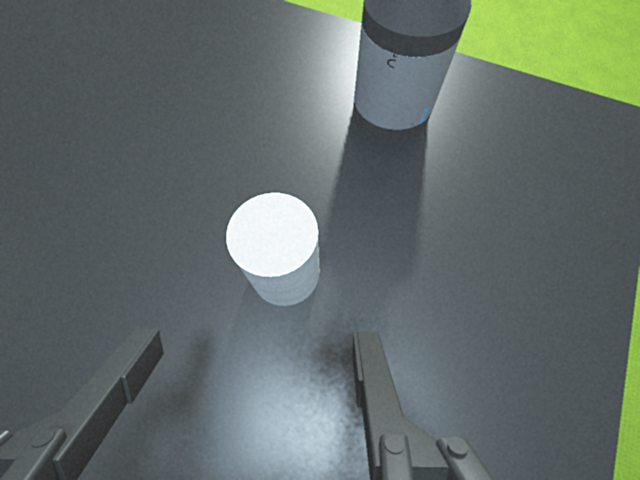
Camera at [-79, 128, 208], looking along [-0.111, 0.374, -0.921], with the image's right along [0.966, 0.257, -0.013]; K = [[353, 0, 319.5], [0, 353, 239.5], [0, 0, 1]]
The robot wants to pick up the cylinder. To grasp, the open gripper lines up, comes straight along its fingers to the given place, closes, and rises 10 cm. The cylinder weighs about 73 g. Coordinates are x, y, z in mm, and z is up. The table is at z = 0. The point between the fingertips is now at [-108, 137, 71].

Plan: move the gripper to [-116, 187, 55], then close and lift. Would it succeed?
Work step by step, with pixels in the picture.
Open fingertips: [206, 236] and [357, 237]
Their height above the table: 55 mm
Way in: clear.
The fingers overlap it by 13 mm from their tips.
Width at the pads: 41 mm
Once gripped, the pads press on it head-on.
Weight: about 73 g
Center of mass: [279, 255]
The pads can hold that.
Answer: Yes.
